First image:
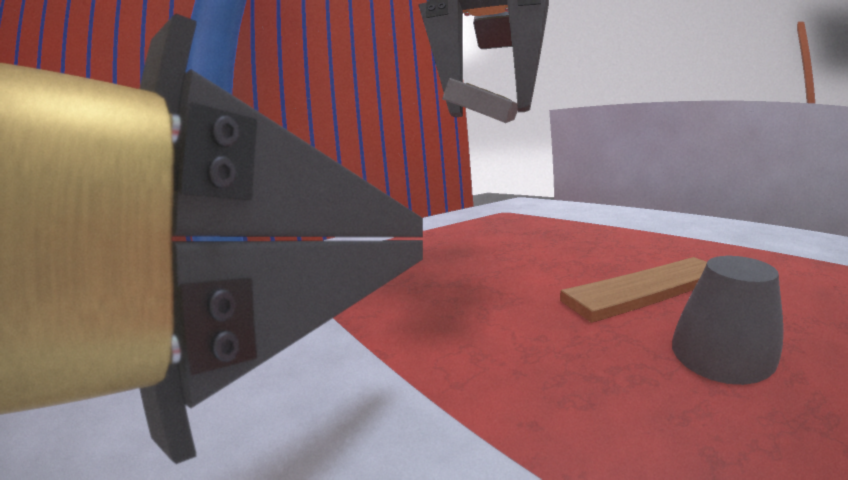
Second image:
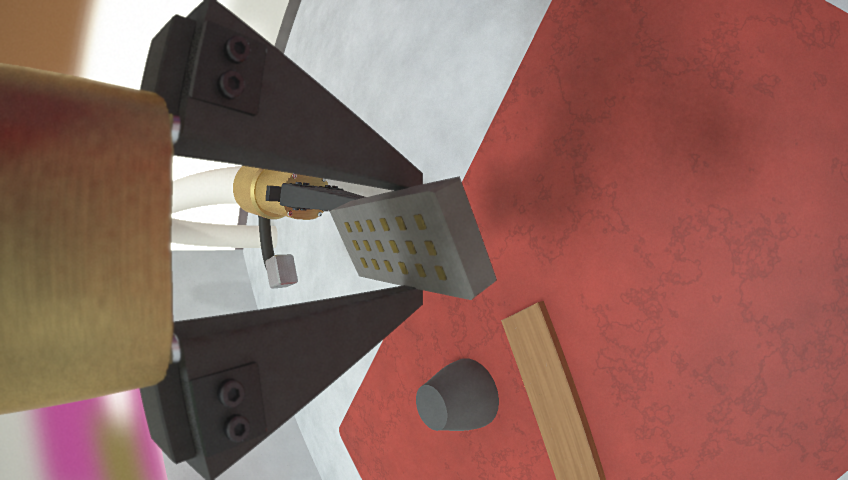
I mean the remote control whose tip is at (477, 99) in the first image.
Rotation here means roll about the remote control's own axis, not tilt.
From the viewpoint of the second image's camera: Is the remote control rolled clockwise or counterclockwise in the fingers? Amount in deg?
26 degrees counterclockwise
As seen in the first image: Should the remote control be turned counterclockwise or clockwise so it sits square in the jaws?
Counterclockwise
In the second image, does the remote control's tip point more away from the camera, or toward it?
Away
